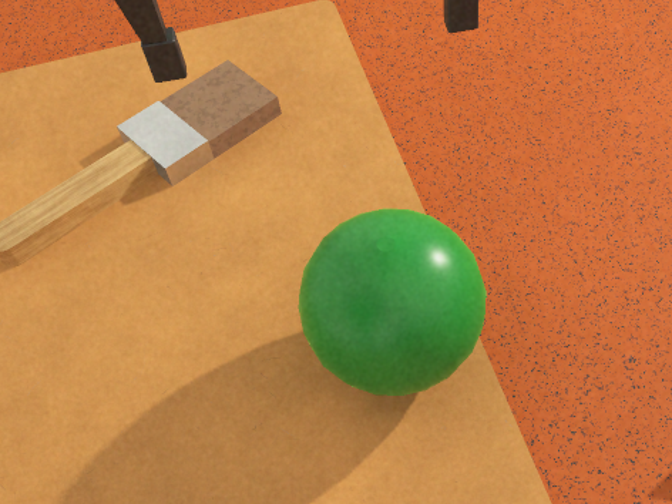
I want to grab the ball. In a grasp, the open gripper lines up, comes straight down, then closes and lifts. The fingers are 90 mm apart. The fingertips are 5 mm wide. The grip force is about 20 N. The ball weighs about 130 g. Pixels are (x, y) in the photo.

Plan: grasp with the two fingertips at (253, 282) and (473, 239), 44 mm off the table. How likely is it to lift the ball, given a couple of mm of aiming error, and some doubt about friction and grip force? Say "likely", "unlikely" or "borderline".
borderline
